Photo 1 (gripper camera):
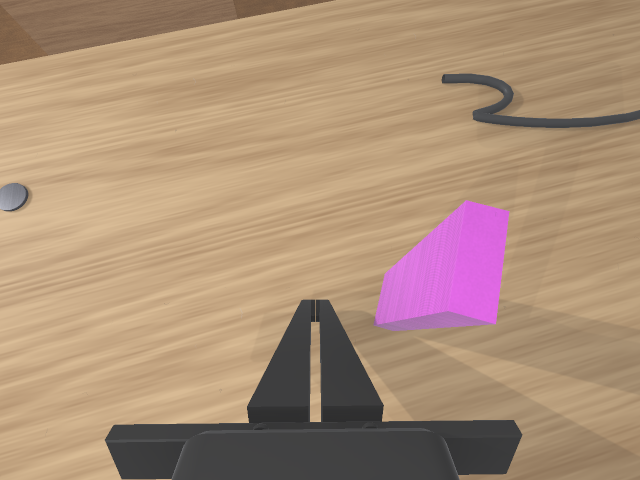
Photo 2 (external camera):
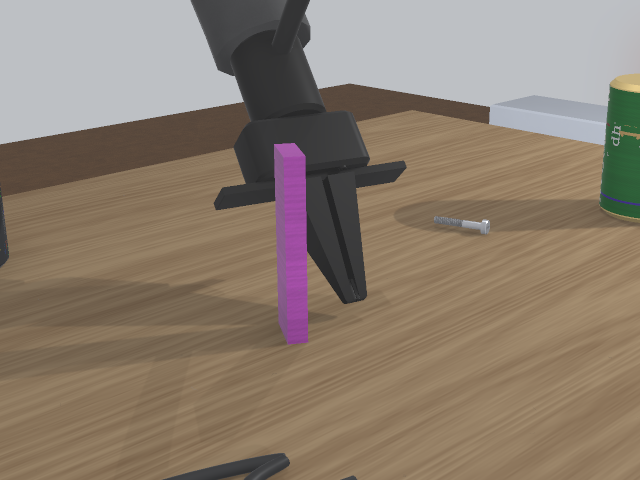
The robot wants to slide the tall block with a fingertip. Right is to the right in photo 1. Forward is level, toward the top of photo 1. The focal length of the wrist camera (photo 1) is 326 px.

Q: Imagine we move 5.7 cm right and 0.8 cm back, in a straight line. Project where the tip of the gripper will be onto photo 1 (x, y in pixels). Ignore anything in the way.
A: (417, 317)

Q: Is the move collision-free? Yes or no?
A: No
